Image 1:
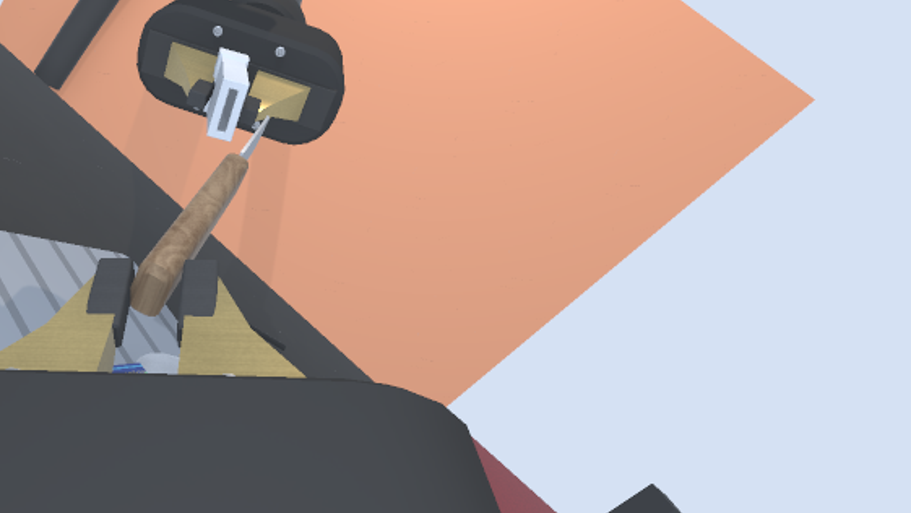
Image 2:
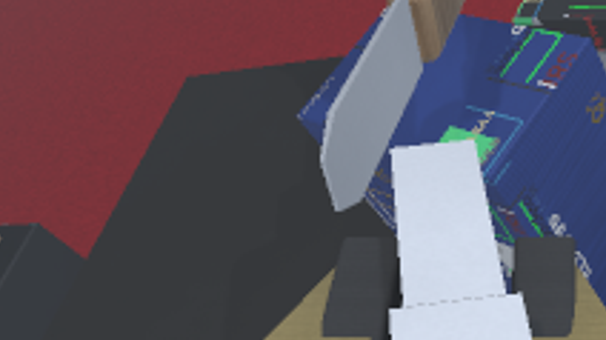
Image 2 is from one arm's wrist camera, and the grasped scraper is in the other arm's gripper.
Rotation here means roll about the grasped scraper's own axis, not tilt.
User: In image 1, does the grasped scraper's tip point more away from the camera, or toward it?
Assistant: Away
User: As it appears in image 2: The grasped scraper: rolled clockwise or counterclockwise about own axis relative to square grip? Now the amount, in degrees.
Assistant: 22° counterclockwise
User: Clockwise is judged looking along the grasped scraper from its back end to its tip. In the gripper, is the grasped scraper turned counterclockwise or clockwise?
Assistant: Clockwise
